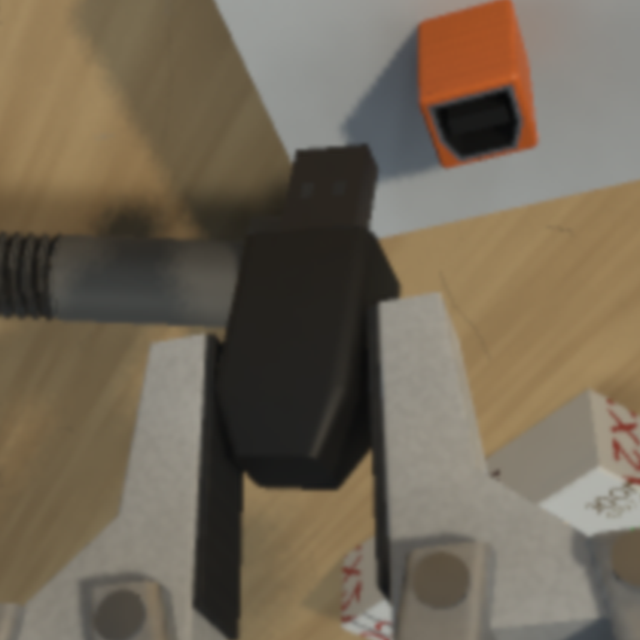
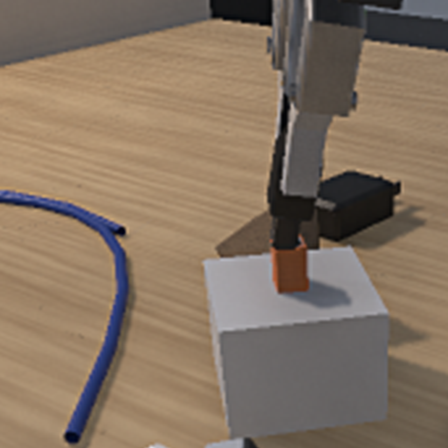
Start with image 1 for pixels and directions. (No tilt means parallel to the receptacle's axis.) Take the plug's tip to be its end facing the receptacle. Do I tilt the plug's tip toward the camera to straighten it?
No.

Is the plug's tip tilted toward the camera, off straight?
Yes.

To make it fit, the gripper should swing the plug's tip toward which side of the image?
Left

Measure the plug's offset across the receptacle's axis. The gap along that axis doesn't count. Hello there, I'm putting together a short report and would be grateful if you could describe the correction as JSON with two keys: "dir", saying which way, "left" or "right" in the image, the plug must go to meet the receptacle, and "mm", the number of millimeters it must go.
{"dir": "right", "mm": 14.8}

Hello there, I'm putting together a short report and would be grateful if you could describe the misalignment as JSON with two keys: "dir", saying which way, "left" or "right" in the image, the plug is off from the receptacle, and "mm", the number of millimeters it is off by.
{"dir": "left", "mm": 14.8}

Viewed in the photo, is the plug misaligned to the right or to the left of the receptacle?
Left
